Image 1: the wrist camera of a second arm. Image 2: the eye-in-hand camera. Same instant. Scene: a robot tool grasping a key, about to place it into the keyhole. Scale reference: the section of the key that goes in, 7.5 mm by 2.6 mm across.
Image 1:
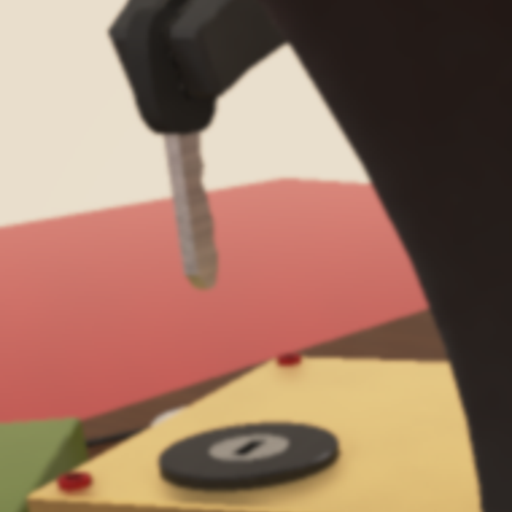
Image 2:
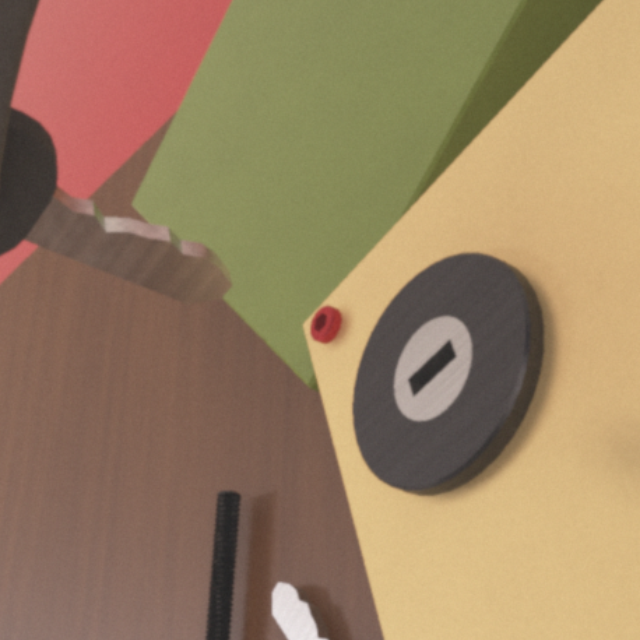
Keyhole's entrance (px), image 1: (249, 447)
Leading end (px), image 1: (205, 287)
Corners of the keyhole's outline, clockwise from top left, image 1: (230, 454), (252, 440), (268, 440), (246, 455)
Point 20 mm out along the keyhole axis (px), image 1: (233, 336)
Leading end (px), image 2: (225, 284)
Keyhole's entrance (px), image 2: (432, 368)
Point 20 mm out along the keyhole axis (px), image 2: (300, 314)
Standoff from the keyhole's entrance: 29 mm
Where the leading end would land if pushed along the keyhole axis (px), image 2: (415, 362)
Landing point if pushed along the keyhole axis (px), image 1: (229, 450)

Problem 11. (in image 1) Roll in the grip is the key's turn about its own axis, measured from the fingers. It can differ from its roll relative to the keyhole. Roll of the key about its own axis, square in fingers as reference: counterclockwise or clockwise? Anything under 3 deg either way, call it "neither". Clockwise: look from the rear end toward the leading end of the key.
neither

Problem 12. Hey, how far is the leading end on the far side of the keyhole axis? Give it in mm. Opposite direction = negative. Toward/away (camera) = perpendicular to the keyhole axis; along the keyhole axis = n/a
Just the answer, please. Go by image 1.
0
